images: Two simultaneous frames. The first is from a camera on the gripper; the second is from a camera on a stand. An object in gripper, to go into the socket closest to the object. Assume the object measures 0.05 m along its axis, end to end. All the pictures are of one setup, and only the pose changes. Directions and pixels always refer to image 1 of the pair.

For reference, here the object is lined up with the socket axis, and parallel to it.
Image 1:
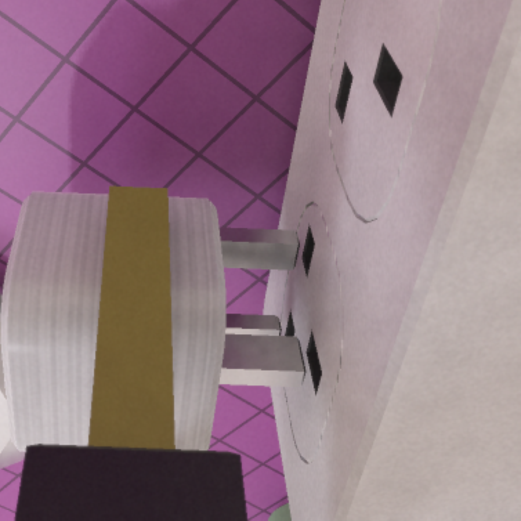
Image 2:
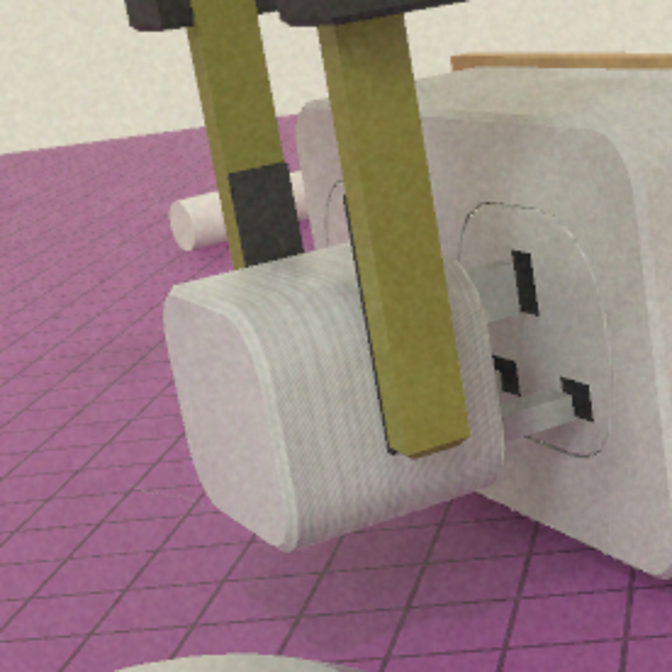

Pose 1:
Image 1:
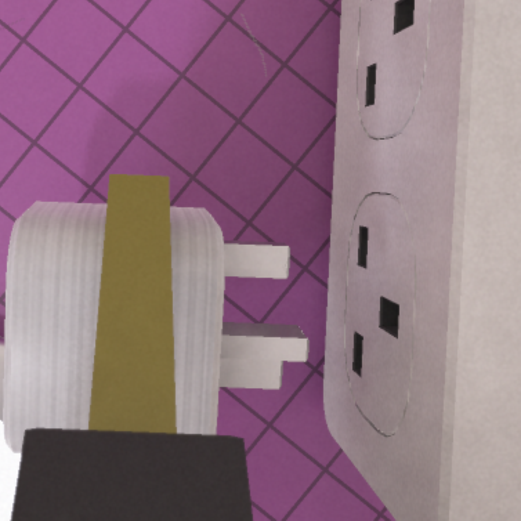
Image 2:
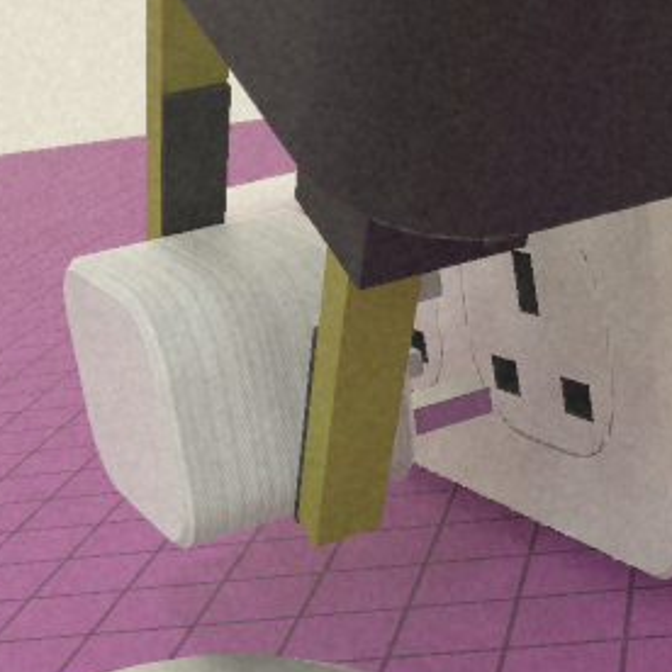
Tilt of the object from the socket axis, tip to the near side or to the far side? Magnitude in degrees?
0°
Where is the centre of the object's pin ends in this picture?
(294, 330)
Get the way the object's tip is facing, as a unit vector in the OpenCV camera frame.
[1.00, 0.04, 0.00]
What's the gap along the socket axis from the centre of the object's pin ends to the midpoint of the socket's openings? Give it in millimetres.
17 mm

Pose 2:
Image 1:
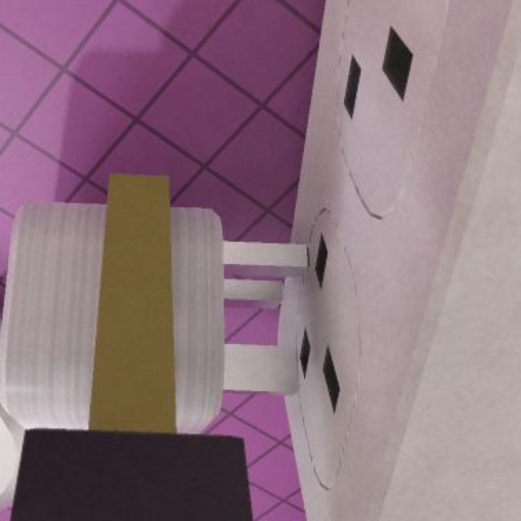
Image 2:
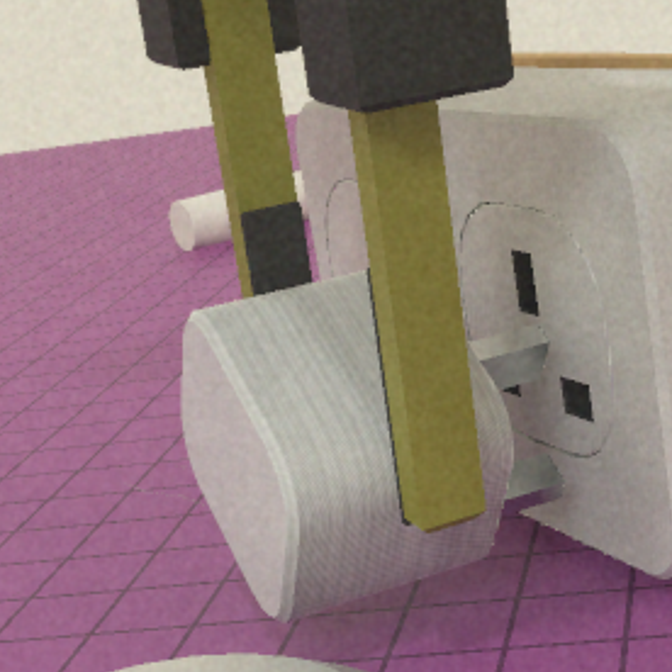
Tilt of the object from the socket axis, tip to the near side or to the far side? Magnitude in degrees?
Far side, 2°
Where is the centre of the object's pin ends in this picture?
(294, 329)
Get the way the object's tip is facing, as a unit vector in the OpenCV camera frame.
[1.00, 0.04, 0.00]
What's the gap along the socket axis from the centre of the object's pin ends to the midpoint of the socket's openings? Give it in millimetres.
3 mm

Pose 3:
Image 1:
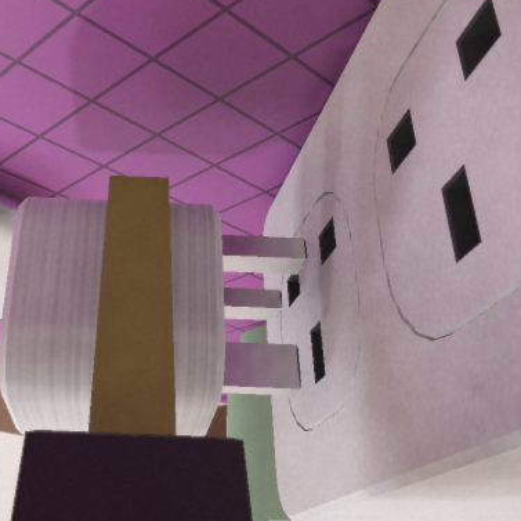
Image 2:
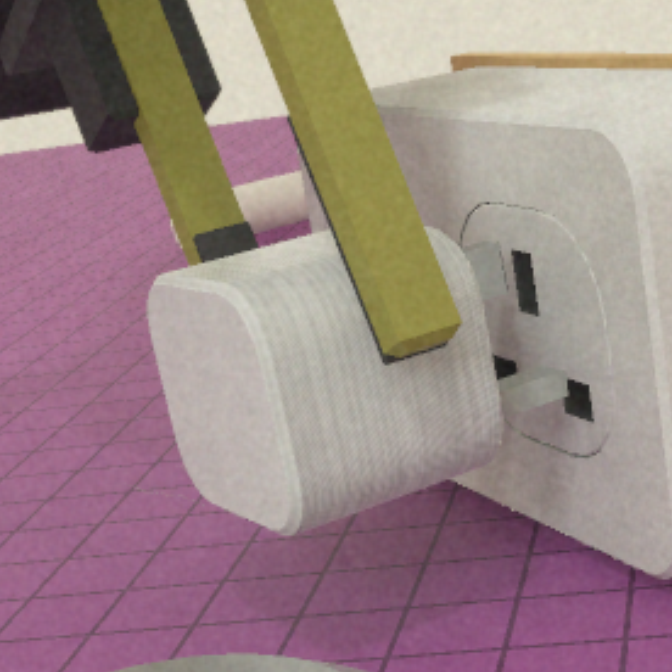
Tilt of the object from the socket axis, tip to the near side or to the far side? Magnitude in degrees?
Near side, 4°
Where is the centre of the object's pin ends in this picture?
(294, 330)
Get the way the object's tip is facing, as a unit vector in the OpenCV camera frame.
[1.00, 0.04, 0.00]
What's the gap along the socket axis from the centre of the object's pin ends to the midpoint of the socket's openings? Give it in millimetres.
4 mm
